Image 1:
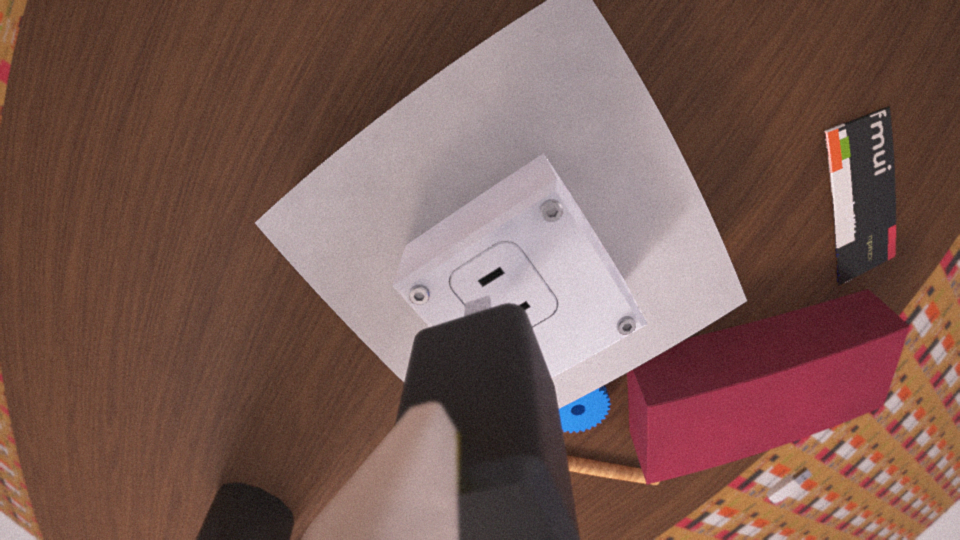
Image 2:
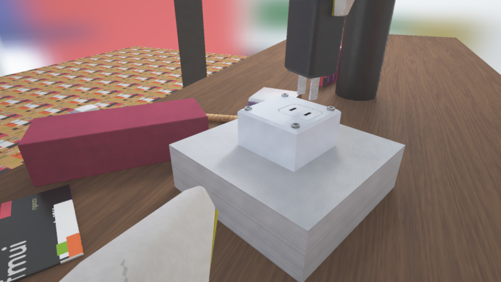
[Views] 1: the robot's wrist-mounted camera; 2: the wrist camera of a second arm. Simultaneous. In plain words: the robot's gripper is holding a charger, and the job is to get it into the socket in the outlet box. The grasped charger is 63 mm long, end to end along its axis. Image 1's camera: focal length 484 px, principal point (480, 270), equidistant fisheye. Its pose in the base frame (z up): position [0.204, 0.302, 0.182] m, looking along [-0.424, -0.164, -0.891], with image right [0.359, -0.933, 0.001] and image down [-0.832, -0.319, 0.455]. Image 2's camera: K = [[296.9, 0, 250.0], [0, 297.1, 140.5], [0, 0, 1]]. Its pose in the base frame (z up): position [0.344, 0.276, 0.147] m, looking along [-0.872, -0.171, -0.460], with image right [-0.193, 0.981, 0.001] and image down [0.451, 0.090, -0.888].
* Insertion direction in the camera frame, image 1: [0.00, -0.45, 0.89]

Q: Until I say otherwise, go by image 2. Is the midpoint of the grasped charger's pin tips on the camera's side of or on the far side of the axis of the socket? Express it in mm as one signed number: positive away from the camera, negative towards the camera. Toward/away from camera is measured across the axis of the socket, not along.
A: 3.8

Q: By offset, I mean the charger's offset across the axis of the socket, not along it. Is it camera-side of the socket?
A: No.
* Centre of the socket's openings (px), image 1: (504, 294)

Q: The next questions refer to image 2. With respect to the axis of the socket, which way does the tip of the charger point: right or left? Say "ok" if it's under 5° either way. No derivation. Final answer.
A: ok

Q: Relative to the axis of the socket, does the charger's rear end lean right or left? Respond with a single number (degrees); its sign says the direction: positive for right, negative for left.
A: 1
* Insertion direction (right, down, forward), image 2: [0.00, 0.89, 0.46]

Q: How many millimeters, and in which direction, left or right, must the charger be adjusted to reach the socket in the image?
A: 3.8 mm, left
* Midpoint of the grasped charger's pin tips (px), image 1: (487, 321)
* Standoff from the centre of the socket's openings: 10.0 mm
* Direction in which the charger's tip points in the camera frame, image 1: [0.01, -0.44, 0.90]
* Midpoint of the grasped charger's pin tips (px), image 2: (306, 96)
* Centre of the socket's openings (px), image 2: (300, 111)
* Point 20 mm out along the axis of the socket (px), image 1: (508, 336)
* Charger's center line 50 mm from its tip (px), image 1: (486, 475)
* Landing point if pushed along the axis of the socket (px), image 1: (486, 301)
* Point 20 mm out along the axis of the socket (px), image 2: (302, 83)
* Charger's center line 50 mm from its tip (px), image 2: (315, 19)
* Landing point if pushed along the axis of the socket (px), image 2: (305, 110)

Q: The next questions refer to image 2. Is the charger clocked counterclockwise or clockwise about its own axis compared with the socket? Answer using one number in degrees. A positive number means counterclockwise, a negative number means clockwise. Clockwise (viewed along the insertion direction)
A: -14

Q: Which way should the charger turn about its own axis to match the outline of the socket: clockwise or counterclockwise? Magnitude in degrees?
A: Counterclockwise, 14°
